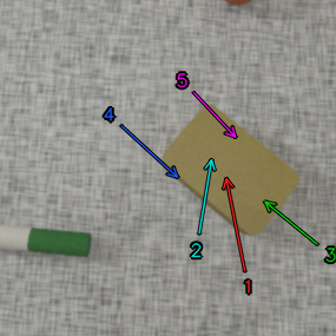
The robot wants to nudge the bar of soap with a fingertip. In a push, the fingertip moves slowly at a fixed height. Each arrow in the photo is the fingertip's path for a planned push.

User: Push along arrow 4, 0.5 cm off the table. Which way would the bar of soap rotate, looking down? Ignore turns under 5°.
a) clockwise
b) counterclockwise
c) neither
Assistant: b
